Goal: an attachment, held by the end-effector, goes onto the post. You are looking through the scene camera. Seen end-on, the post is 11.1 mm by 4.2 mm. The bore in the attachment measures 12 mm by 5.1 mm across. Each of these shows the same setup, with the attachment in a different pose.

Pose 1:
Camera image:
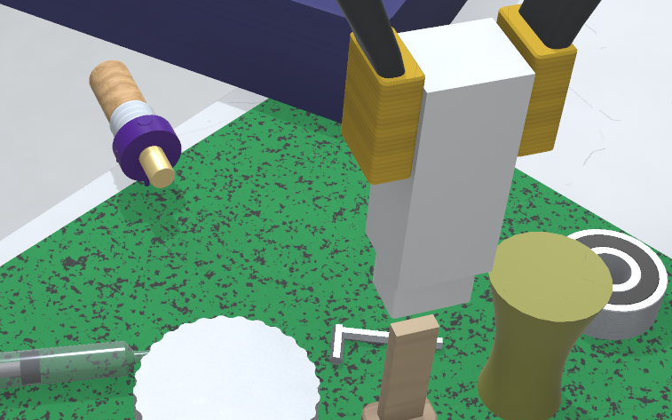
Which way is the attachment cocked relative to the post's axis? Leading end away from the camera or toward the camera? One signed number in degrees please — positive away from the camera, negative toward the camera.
0.0
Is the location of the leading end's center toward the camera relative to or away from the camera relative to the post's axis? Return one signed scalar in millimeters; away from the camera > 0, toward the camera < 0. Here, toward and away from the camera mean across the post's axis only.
0
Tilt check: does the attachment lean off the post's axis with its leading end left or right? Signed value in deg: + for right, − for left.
0.0
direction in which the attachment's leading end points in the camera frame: [-0.02, 0.75, 0.66]

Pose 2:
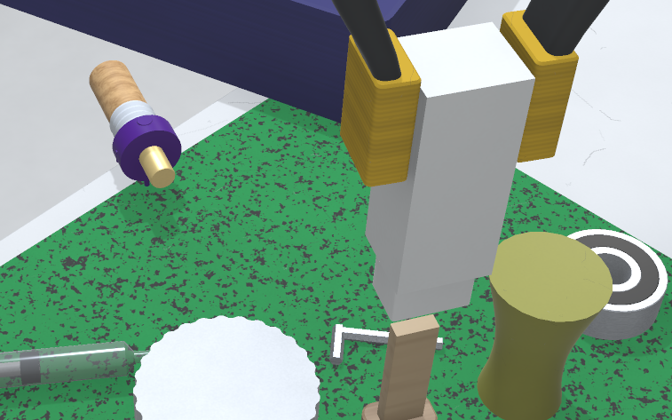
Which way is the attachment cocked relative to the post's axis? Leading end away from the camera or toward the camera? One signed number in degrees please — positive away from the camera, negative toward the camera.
0.2
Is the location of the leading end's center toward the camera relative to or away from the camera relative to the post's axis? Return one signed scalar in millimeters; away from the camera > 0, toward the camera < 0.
0
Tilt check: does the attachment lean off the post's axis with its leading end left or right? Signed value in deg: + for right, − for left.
-0.1
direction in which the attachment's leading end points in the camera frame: [-0.02, 0.74, 0.67]

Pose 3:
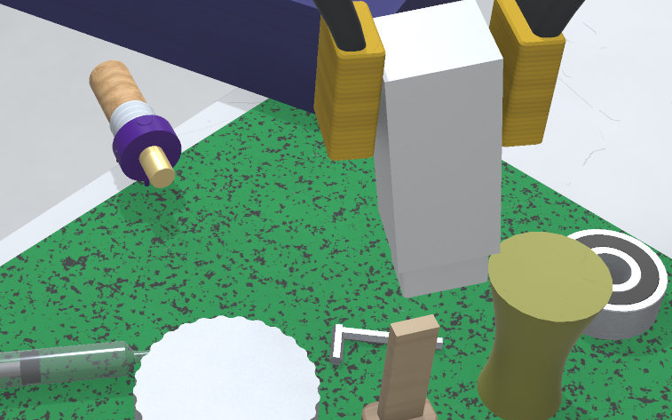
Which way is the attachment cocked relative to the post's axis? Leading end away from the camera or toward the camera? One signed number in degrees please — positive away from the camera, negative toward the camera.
4.8
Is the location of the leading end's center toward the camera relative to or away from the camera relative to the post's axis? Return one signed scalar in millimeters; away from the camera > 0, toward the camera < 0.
2
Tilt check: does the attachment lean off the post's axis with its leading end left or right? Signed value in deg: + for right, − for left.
7.9
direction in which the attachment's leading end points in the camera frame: [0.13, 0.71, 0.70]

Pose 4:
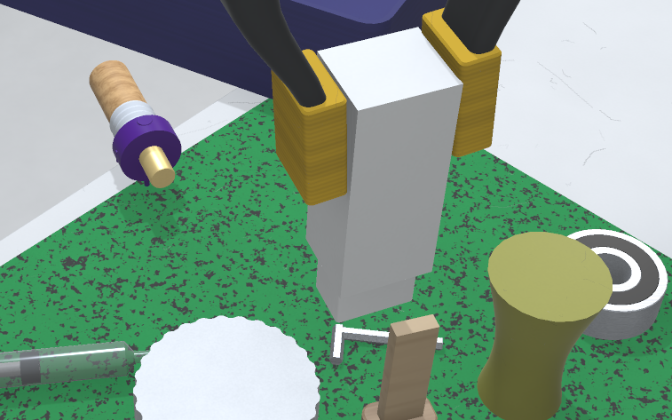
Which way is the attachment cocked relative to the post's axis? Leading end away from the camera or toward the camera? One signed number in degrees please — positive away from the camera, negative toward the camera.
2.1
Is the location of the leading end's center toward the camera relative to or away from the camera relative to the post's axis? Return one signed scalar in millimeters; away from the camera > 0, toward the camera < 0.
0
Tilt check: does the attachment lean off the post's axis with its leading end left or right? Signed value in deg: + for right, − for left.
0.4
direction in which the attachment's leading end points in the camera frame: [-0.01, 0.72, 0.69]

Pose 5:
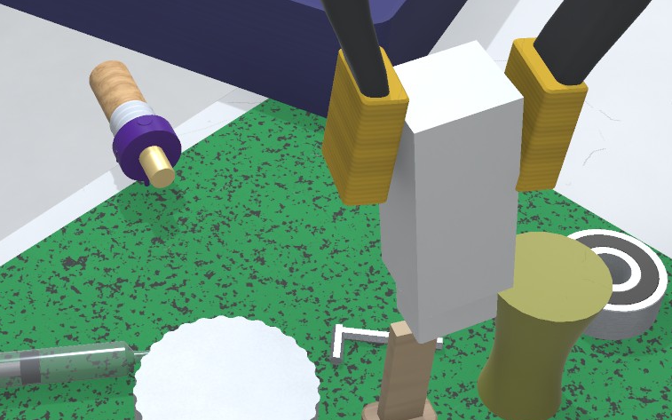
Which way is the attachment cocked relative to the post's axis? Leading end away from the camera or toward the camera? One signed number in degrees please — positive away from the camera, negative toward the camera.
4.0
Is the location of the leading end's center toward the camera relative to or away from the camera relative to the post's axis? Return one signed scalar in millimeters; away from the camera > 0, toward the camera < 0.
-3
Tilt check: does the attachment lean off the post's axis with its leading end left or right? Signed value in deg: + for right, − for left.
6.8
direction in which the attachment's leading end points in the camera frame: [0.11, 0.72, 0.69]

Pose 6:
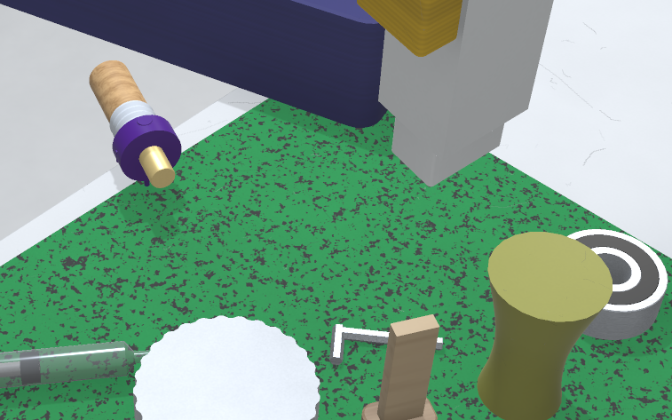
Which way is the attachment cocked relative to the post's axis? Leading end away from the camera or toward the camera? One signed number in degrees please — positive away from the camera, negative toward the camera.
9.2
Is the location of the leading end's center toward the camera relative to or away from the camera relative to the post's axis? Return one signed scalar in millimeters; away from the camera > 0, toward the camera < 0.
0
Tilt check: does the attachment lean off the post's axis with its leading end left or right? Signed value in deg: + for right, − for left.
0.1
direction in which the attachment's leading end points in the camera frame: [0.01, 0.63, 0.77]

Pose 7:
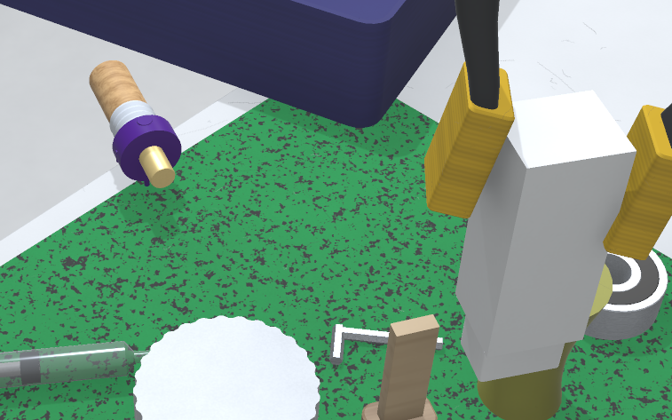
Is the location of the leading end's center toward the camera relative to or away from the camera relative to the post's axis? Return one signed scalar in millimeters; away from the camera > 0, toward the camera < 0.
-4
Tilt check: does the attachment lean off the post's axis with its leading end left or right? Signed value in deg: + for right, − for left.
0.7
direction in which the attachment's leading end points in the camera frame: [-0.01, 0.75, 0.66]

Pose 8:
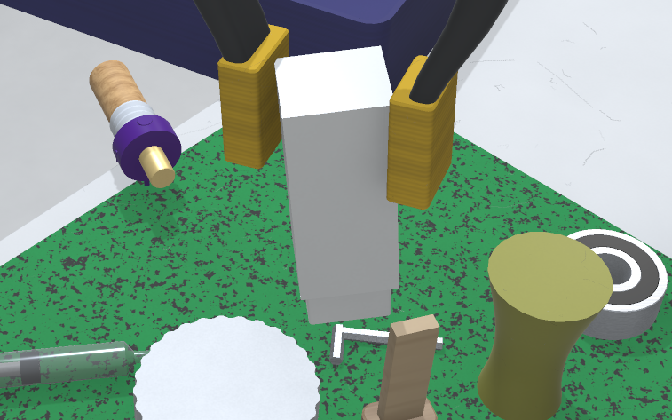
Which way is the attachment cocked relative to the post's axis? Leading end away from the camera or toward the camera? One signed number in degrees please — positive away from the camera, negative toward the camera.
2.5
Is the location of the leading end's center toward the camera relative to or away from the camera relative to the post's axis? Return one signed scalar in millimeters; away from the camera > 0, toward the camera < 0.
3
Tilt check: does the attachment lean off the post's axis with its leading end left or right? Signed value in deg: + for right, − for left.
6.5
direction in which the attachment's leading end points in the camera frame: [0.10, 0.73, 0.68]
